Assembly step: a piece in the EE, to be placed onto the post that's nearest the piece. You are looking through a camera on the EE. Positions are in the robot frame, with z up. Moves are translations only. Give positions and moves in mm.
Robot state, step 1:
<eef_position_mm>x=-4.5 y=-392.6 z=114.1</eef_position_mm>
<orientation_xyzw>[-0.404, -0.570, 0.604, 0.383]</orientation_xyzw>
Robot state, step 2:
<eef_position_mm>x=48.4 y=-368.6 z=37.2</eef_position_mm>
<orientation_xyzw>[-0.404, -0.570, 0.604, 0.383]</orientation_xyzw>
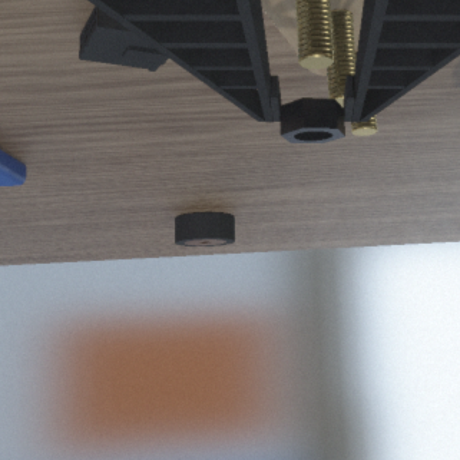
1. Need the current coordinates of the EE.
x=48.4 y=-368.6 z=37.2

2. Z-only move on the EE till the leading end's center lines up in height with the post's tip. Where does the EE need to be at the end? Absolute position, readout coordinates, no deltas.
x=48.4 y=-368.6 z=28.7

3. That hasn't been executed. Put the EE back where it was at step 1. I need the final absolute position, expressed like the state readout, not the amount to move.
x=-4.5 y=-392.6 z=114.1
